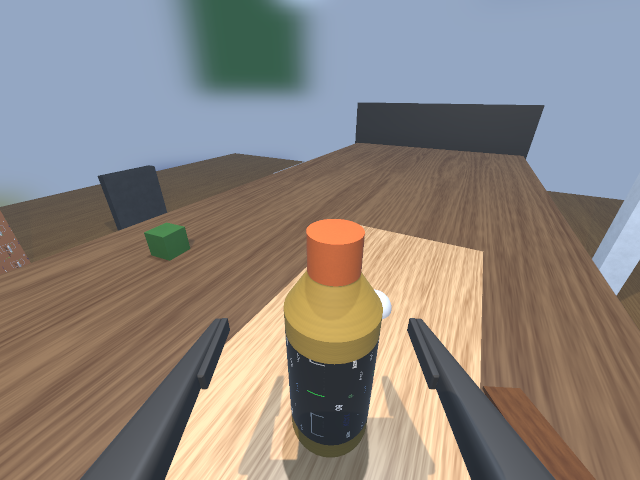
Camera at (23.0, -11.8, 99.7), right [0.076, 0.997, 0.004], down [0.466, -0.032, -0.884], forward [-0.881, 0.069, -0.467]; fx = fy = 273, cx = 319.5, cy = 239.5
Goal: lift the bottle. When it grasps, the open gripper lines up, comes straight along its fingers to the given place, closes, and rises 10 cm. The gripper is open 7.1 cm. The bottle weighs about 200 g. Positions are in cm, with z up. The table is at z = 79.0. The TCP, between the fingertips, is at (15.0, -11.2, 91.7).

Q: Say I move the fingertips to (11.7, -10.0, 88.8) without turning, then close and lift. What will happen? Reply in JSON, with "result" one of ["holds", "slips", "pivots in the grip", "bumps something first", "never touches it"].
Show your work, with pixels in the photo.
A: Open fingertips: (273, 317) and (401, 317)
Their height above the table: 9.8 cm
Way in: clear.
The fingers overlap it by 2.3 cm from their tips.
Width at the pads: 5.3 cm
Once gripped, the pads press on it about 10° from head-on.
Weight: about 200 g
Center of mass: (331, 355)
The pads can hold that.
Answer: {"result": "holds"}
